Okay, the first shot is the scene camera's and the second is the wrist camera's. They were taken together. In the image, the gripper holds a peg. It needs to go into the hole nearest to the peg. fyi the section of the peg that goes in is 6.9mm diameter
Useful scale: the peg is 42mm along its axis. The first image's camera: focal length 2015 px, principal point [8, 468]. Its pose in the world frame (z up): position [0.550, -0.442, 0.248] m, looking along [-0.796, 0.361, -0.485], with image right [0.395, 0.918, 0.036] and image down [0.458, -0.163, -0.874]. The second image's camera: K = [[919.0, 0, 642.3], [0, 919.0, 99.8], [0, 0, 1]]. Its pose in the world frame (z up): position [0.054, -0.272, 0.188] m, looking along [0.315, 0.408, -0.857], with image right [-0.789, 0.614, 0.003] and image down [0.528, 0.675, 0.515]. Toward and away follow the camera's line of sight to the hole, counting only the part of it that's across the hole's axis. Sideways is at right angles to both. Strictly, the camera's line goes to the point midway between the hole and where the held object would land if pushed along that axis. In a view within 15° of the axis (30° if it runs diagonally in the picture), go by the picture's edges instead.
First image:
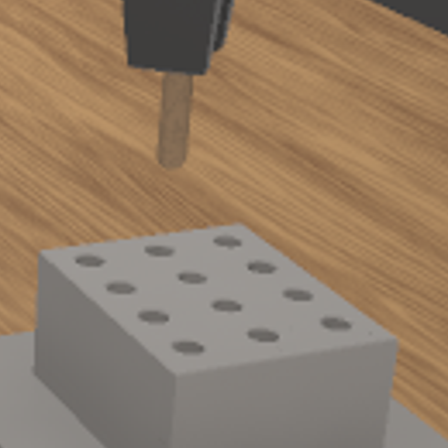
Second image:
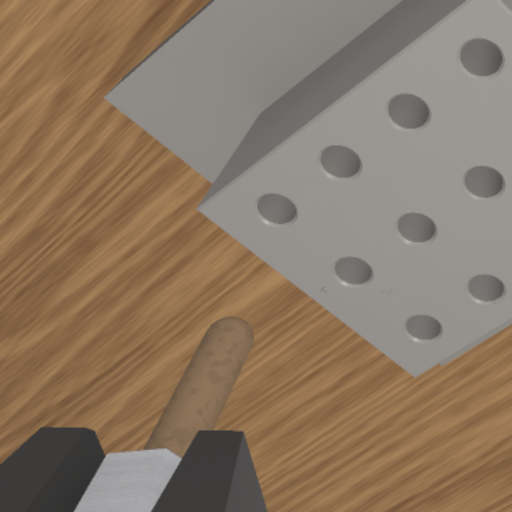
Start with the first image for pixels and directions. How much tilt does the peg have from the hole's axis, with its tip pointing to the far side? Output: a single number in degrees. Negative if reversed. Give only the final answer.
-1
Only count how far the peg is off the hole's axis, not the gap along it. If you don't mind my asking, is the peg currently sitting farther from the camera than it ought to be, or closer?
closer
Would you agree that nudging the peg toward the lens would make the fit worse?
Yes
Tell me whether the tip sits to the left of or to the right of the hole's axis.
Right
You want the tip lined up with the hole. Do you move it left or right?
Left
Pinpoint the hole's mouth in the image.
[154, 316]
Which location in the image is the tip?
[170, 168]
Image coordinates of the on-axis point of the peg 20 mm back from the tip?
[177, 84]
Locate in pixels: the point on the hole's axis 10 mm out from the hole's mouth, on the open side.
[157, 278]
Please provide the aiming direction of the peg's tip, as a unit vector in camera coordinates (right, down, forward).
[-0.04, 0.88, 0.47]
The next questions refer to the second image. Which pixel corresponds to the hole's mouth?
[339, 163]
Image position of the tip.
[237, 323]
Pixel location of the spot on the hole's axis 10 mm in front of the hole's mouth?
[324, 195]
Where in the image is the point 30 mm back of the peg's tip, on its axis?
[149, 498]
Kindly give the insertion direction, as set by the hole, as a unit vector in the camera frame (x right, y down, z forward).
[0.00, -0.52, 0.86]
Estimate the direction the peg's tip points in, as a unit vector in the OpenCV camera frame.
[-0.02, -0.52, 0.86]
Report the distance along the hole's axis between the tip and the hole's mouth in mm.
39.7 mm
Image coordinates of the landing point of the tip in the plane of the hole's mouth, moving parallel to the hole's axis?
[315, 171]
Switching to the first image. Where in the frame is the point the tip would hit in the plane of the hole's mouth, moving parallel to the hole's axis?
[158, 325]
